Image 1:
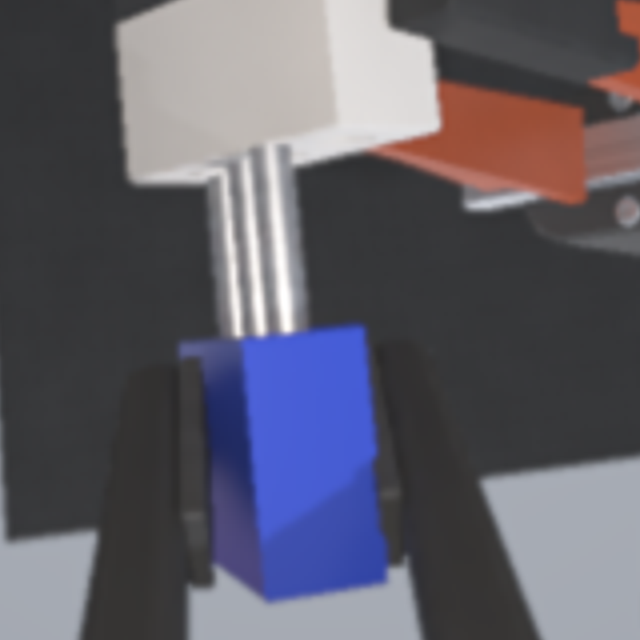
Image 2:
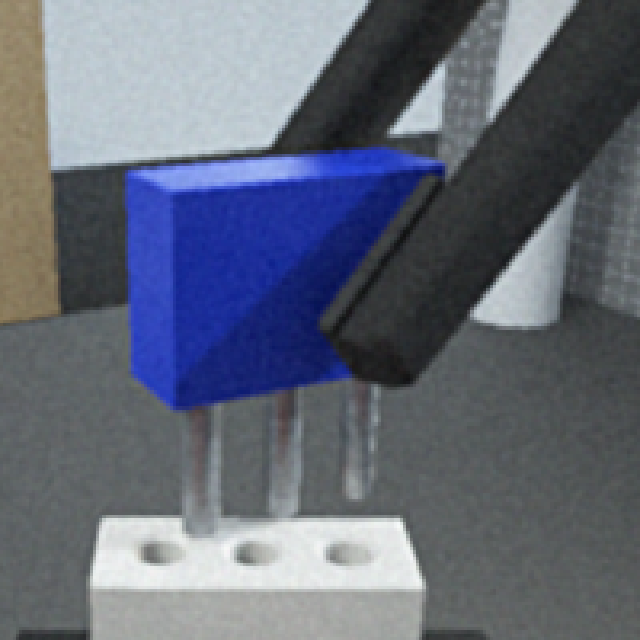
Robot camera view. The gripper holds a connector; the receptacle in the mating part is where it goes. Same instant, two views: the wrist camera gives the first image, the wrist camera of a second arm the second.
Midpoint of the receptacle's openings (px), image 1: (276, 157)
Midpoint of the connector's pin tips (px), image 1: (245, 162)
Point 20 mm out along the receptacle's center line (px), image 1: (292, 317)
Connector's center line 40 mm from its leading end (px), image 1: (277, 508)
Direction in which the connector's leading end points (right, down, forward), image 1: [-0.10, -0.98, 0.15]
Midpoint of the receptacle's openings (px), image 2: (253, 549)
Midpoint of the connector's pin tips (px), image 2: (279, 509)
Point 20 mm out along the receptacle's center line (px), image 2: (256, 407)
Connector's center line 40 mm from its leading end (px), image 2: (287, 220)
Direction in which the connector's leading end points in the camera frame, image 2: [0.01, 0.94, 0.34]
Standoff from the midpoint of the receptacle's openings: 1.3 mm
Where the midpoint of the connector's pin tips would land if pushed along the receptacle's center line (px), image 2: (279, 517)
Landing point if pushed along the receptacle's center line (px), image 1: (244, 151)

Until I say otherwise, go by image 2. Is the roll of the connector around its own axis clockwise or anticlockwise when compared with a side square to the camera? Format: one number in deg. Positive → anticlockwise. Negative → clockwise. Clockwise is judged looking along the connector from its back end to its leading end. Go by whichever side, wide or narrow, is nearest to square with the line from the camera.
31

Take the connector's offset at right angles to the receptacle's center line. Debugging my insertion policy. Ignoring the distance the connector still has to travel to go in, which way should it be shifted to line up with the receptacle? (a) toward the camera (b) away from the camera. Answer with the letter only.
a

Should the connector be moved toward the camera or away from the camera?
toward the camera

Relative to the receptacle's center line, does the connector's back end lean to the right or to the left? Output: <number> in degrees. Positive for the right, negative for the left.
0

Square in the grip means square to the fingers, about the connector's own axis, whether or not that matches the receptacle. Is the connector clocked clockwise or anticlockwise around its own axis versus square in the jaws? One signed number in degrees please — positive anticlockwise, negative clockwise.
-14

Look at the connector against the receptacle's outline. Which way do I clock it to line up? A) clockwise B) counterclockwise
A

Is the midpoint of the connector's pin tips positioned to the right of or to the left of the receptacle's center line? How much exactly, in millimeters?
Right, 3.3 mm

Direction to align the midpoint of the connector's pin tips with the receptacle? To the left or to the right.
Left

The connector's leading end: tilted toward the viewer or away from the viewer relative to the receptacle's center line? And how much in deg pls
0°

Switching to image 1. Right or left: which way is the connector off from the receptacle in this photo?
It's off to the left.

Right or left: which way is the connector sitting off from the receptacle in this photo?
left
